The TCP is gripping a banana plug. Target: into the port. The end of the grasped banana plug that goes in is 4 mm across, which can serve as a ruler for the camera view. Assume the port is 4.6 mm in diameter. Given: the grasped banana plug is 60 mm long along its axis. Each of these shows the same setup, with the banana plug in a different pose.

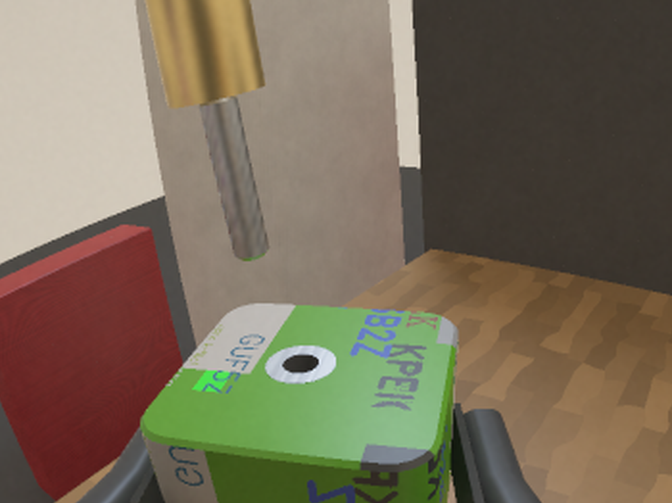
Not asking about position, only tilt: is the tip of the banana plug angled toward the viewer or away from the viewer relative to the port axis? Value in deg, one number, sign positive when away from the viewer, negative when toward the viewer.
0
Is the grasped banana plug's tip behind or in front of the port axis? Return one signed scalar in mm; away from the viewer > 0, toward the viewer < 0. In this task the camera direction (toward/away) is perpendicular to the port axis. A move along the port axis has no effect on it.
-1.7
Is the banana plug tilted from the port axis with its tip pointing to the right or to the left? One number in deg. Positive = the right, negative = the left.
6
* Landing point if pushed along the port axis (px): (269, 375)
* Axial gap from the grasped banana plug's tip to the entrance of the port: 15.6 mm

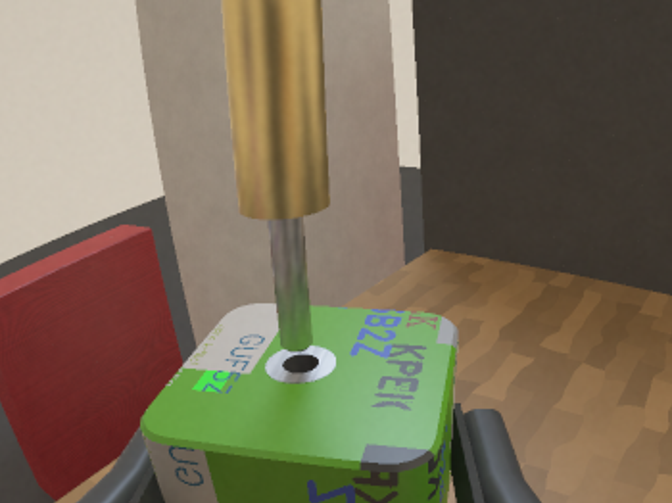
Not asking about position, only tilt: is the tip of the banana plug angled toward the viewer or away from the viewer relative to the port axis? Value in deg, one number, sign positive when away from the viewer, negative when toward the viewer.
0
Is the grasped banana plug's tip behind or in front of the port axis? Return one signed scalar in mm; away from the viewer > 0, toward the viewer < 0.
0.1
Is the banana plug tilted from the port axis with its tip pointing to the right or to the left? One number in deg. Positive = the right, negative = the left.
-1
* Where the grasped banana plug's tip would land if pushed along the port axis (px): (299, 363)
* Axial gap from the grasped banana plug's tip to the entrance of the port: 2.4 mm

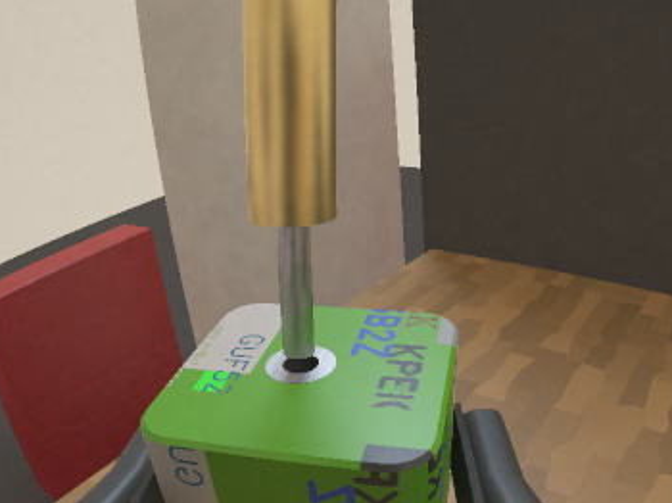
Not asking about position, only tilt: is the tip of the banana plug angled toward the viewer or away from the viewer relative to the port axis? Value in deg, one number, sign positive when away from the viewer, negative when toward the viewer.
-4
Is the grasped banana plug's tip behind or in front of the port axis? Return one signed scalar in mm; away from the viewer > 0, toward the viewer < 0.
1.5
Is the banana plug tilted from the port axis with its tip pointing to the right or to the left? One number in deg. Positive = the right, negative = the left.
-3
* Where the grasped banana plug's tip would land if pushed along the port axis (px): (299, 357)
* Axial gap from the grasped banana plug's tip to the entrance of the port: 0.3 mm

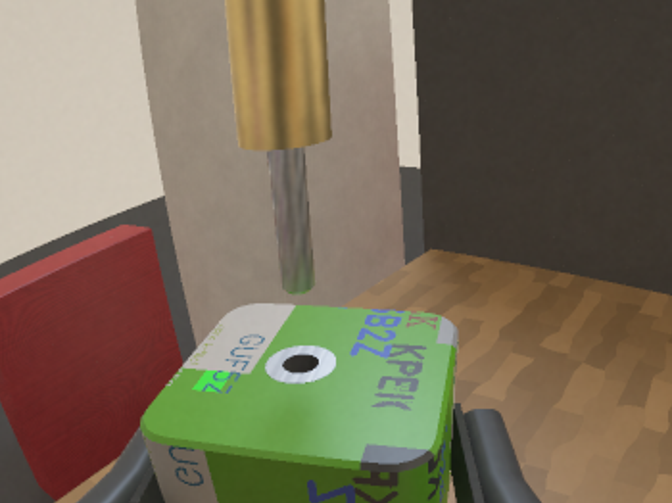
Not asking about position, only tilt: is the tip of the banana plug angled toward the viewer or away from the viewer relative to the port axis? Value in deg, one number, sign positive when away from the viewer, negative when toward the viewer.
1
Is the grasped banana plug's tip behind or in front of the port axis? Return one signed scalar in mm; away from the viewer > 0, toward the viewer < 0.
0.9
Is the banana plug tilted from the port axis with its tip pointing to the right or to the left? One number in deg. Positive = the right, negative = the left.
0
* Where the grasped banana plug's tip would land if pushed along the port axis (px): (306, 359)
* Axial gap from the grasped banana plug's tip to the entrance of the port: 9.7 mm

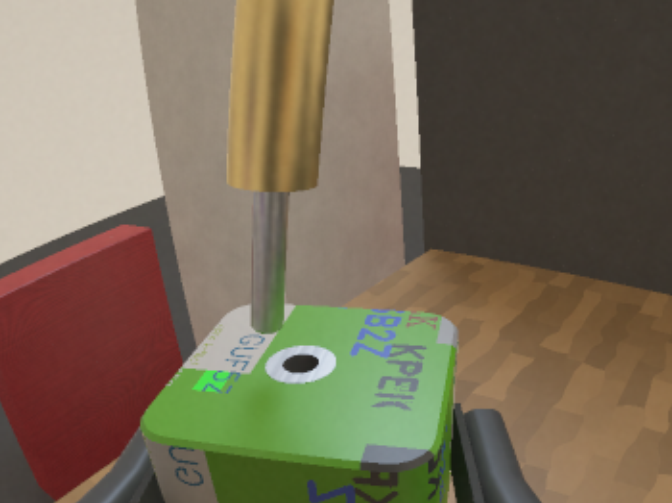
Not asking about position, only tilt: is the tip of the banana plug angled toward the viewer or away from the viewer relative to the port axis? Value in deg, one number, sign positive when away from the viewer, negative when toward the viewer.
-1
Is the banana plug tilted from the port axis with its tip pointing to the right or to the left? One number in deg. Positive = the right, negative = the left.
-8
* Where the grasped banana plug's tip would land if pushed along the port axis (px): (272, 366)
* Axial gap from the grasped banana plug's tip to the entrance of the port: 5.3 mm

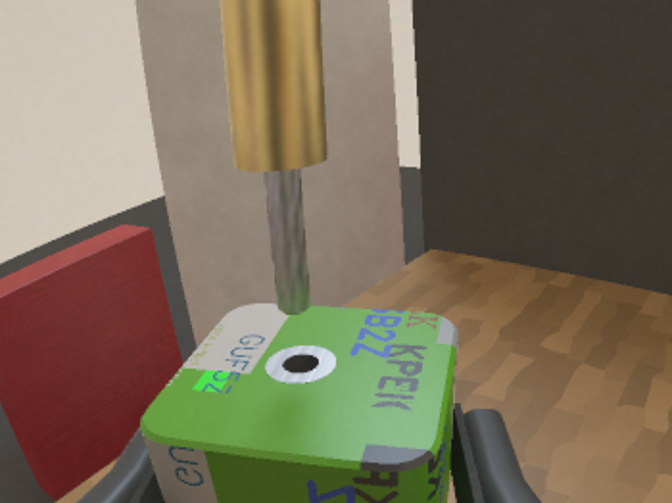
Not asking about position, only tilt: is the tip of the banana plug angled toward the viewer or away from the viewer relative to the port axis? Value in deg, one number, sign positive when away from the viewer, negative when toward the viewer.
0
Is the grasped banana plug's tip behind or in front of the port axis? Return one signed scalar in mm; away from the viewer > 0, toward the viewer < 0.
0.0
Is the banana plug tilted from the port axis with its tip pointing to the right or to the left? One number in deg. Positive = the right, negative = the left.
0
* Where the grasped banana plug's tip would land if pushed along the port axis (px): (300, 363)
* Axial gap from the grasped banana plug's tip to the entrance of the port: 7.5 mm
